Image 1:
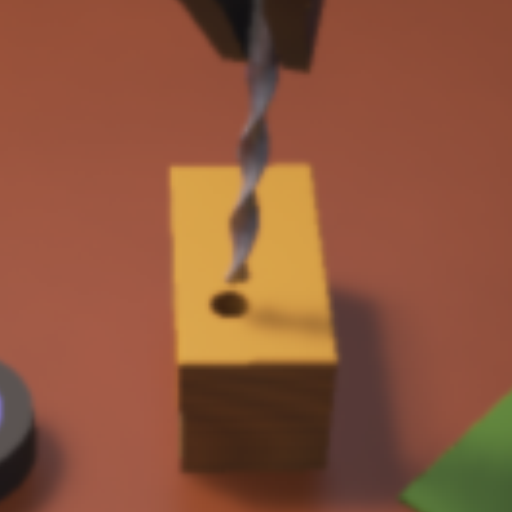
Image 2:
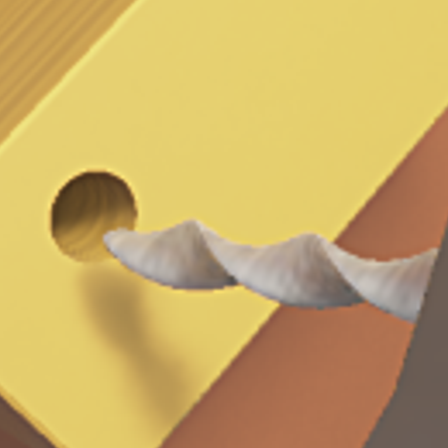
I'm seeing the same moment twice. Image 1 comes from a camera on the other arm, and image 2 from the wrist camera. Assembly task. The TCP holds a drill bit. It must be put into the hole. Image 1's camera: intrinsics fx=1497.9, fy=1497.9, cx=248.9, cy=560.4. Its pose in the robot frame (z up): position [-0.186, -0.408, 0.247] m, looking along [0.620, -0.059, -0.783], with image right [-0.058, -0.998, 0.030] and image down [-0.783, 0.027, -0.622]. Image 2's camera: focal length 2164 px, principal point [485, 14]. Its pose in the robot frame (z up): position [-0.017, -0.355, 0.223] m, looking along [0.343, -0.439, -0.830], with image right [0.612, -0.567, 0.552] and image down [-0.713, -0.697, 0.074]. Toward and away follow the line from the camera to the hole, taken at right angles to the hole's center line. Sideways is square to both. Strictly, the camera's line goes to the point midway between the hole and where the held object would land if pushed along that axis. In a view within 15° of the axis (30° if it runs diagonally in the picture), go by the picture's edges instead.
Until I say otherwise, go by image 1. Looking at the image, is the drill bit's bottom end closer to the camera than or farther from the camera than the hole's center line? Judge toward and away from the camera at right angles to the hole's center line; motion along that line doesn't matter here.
closer

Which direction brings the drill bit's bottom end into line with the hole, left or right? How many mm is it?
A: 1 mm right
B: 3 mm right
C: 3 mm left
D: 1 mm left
D

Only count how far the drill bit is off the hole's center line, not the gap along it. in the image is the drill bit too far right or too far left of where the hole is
too far right

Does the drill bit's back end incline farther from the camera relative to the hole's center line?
yes

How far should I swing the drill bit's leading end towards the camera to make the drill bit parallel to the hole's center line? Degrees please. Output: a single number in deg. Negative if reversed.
-11

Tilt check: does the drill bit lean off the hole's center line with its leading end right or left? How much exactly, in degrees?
left, 5°

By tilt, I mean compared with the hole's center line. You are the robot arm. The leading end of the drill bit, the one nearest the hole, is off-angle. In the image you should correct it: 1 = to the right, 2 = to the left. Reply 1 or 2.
1
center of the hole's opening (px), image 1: [229, 304]
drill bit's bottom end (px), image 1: [237, 280]
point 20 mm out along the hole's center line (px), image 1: [232, 212]
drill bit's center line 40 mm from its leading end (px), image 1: [265, 50]
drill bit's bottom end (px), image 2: [130, 246]
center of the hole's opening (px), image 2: [93, 216]
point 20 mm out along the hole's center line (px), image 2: [211, 261]
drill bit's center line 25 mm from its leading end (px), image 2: [356, 276]
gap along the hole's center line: 6 mm
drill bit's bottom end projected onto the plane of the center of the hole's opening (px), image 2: [96, 233]
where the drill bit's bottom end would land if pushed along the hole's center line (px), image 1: [236, 307]
